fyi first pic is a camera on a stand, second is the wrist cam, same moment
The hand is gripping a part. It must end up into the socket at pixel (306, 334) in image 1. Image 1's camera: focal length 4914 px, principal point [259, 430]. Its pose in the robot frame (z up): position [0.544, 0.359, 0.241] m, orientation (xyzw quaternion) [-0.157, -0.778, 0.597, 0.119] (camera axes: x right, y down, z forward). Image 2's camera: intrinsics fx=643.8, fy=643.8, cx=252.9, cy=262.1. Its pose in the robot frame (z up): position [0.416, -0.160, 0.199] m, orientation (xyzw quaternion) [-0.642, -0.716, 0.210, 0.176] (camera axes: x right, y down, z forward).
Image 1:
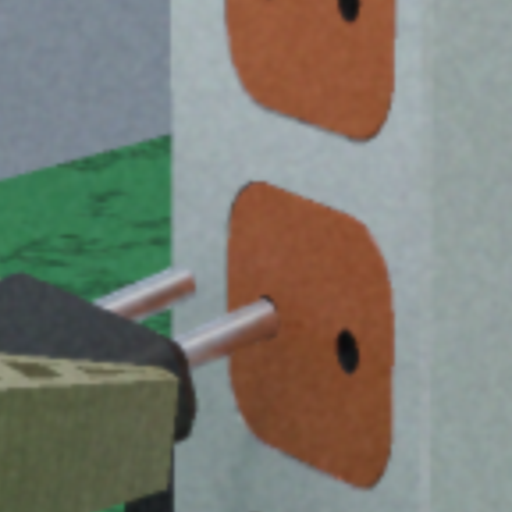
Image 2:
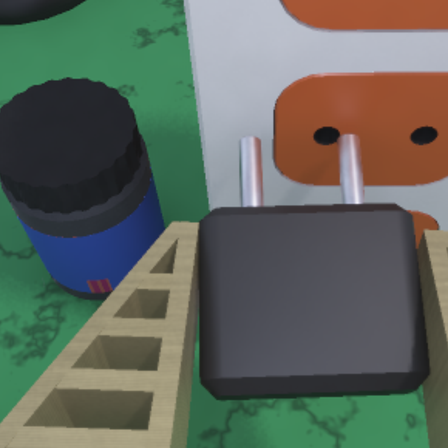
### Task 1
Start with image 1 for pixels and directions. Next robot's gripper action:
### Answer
Swing the part's back end 15° up in the image, pivoting on its tip. Shift the part 5 mm down in the image and 14 mm closer to the camera. Then slide it straight in.
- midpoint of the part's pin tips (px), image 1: [230, 297]
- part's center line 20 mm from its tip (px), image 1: [87, 359]
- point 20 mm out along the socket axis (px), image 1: [153, 354]
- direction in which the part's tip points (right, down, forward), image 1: [0.83, -0.37, 0.42]
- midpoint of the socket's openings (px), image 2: [375, 135]
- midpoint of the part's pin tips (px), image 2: [298, 138]
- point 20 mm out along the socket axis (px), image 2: [384, 218]
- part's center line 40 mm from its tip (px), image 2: [311, 343]
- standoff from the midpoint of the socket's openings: 2 mm
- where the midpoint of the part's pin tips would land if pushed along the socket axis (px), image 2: [298, 131]
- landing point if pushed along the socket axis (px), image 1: [245, 295]
